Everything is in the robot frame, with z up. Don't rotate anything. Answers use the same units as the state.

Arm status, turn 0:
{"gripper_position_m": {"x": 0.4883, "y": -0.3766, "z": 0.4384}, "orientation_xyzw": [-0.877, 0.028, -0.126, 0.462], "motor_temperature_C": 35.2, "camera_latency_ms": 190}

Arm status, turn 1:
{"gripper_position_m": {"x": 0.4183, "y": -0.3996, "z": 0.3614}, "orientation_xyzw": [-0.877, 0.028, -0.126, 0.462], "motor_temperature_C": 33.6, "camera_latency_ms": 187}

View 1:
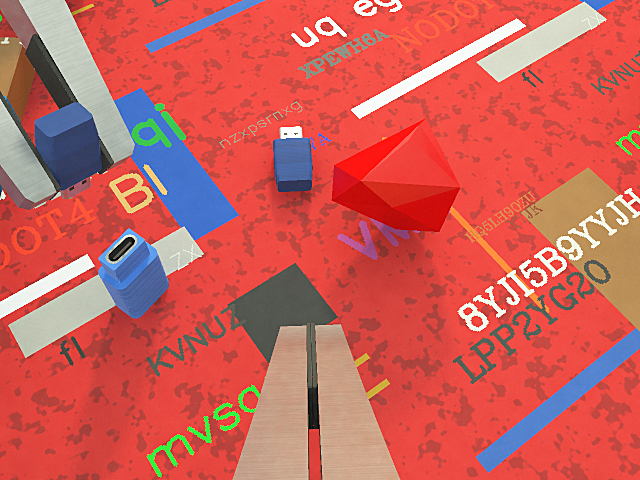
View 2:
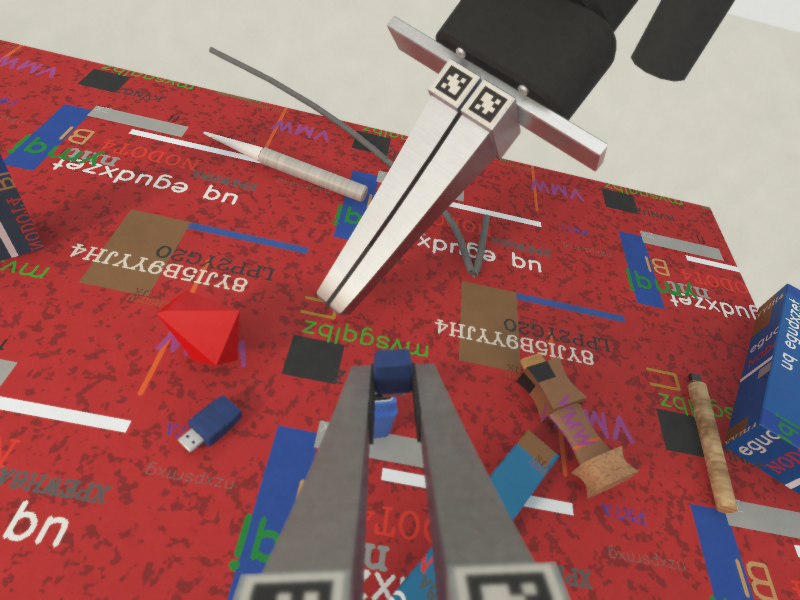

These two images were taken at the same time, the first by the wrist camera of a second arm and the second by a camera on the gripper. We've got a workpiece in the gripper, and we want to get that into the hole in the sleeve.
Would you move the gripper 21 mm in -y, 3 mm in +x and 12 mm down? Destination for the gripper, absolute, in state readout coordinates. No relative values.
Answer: {"x": 0.4213, "y": -0.4206, "z": 0.3494}

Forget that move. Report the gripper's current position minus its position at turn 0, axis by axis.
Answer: {"x": -0.0700, "y": -0.0230, "z": -0.0770}

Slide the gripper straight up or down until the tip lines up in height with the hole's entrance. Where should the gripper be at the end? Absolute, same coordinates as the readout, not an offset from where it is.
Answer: {"x": 0.4183, "y": -0.3996, "z": 0.3416}

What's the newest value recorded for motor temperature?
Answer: 33.6 C
